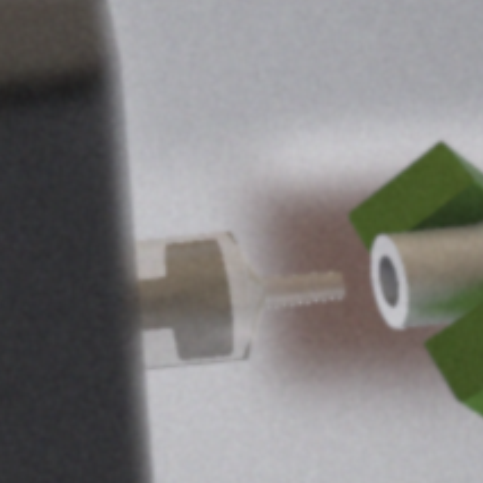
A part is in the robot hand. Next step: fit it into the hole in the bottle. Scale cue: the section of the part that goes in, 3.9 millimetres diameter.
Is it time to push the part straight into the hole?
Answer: Yes. It's lined up and straight, so push it straight in.

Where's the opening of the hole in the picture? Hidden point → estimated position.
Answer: [388, 281]

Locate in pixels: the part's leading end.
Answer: [340, 284]

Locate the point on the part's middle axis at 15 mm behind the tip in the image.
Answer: [216, 297]

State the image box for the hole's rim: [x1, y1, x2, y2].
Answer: [378, 254, 399, 307]

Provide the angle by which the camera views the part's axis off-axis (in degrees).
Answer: 74°

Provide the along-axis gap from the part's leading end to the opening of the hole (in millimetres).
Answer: 5.8 mm

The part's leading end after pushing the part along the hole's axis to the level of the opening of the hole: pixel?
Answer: [388, 279]
